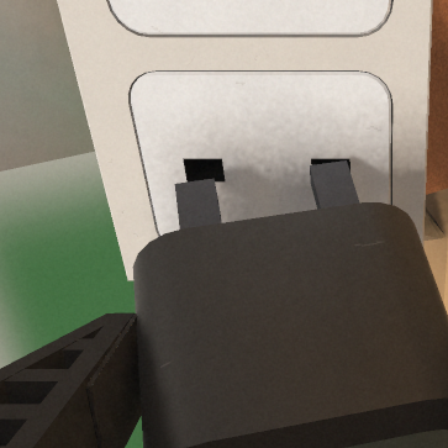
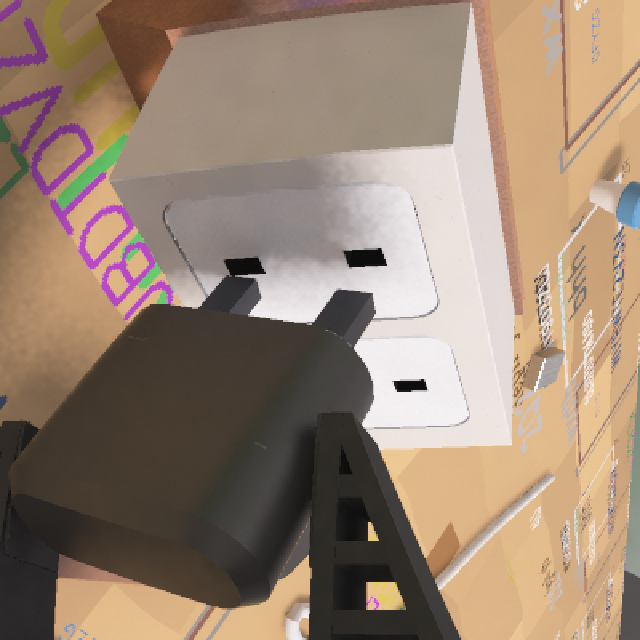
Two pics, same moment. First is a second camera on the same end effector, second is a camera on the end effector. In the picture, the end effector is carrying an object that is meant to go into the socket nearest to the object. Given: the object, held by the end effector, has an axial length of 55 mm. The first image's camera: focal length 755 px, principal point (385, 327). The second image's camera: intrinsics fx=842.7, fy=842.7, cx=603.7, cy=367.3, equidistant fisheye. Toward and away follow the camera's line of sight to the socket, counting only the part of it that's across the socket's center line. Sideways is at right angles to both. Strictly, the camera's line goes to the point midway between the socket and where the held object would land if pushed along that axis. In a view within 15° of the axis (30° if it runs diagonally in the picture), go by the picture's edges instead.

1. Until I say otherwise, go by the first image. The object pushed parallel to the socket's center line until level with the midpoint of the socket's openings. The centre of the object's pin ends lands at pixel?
(267, 164)
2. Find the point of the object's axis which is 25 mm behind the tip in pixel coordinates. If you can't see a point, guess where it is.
(286, 292)
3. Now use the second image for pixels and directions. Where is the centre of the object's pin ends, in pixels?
(299, 291)
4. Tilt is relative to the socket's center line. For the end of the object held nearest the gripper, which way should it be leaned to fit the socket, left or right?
right
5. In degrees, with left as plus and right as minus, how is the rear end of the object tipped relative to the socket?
+19°
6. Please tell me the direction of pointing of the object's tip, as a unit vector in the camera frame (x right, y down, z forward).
[0.19, -0.64, 0.74]
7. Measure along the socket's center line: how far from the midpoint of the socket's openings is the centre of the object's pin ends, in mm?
5.4 mm
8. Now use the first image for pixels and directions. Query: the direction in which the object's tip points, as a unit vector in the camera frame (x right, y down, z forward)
[-0.23, -0.79, 0.57]
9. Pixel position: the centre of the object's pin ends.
(263, 179)
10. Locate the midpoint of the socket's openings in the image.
(267, 170)
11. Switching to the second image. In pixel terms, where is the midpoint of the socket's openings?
(303, 262)
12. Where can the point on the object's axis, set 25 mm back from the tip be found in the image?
(225, 391)
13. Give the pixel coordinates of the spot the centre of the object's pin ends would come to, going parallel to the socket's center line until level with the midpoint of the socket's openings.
(305, 266)
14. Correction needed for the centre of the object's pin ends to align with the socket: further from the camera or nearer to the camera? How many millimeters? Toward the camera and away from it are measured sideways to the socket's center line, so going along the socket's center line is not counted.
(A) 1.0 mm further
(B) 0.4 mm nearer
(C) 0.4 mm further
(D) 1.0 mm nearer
D
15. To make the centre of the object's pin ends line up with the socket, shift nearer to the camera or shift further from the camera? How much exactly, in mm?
1.0 mm nearer
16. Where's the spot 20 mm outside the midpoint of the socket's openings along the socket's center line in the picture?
(282, 360)
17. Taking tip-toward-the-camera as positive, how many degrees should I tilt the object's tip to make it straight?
9 degrees
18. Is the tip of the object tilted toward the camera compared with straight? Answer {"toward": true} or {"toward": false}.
{"toward": false}
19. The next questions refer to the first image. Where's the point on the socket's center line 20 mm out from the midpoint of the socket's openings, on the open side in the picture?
(251, 229)
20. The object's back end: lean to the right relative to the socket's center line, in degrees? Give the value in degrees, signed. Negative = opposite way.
18
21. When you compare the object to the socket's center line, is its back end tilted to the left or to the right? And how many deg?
18° right
